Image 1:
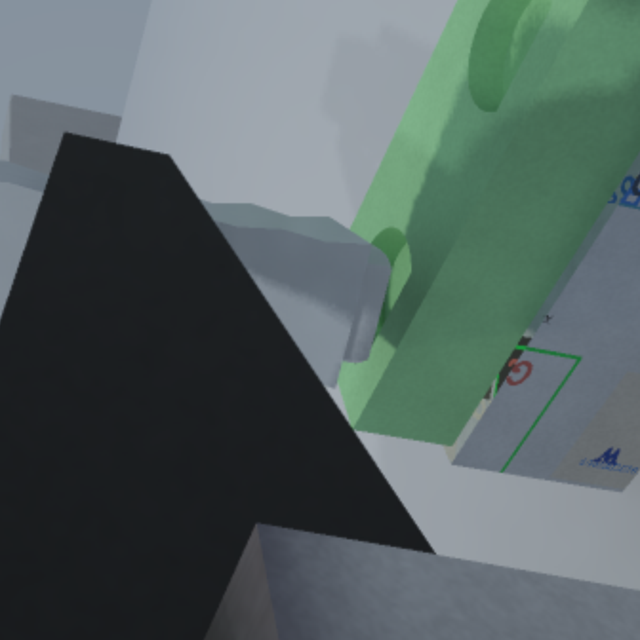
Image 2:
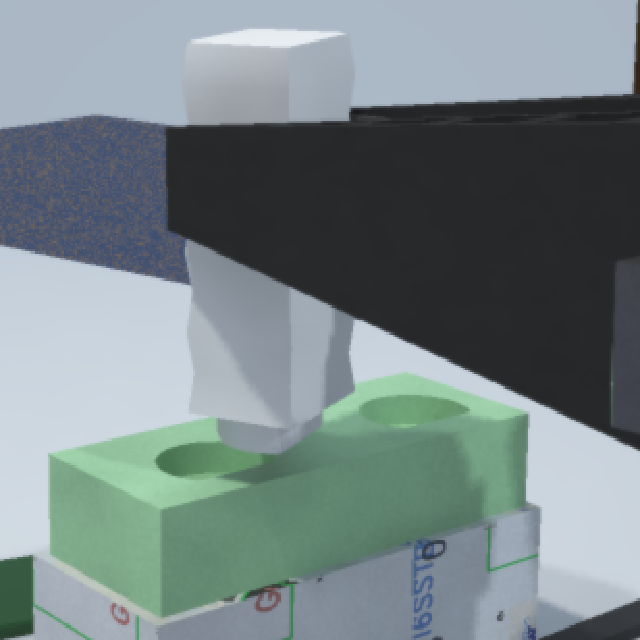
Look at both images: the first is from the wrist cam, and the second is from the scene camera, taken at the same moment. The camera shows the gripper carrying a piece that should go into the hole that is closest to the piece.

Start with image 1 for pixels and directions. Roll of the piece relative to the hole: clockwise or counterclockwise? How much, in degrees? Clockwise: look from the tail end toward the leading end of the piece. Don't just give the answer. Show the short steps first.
Across its leading end, its midline runs from (354, 357) to (381, 251)
Matched to the hole, that would run from (348, 346) to (388, 260)
So it's rolled about 23° counterclockwise
=> counterclockwise, 23°

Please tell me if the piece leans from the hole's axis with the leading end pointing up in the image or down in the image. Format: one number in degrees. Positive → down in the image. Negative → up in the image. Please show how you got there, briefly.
Leading end at (368, 305)
50 mm back along its center line: (71, 256)
If it were straight, that would be at (73, 250)
The difference has a component of 6.8 px down in the image
At about 6.28 px/mm, that's 6.8 / 6.28 = 1.1 mm
Its tail end leans asin(1.1 / 50) = 1° that way, so its leading end points up in the image
=> -1

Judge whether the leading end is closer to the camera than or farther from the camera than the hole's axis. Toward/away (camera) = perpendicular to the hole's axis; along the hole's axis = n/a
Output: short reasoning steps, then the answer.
Image 1: leading end at (368, 305), hole at (380, 287)
Image 2: leading end at (273, 435), hole at (216, 460)
Let g be the gap along the axis, d the offset away from image 1's camera, and s the offset downward in image 1
s ≈ 3.4 mm
In image 1 it looks 1.5 mm out along the axis: 0.91 g + 0.42 d = 1.5
In image 2 it looks 10.0 mm across the axis (right is positive): -0.95 d - 0.31 s = 10.0
Solving: g = 7.0 mm, d = -11.6 mm
=> closer

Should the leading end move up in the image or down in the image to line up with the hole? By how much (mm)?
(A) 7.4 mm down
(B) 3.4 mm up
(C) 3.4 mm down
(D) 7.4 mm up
B

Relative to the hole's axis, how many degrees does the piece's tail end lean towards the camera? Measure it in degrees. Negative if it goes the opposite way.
-1
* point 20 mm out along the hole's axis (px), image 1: (274, 267)
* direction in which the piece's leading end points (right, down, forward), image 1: [0.98, 0.16, 0.13]
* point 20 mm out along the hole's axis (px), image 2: (216, 352)
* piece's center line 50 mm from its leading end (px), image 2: (270, 153)
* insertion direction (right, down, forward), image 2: [-0.01, 0.98, 0.20]
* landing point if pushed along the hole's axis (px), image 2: (273, 473)
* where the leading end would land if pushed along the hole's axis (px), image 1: (407, 312)
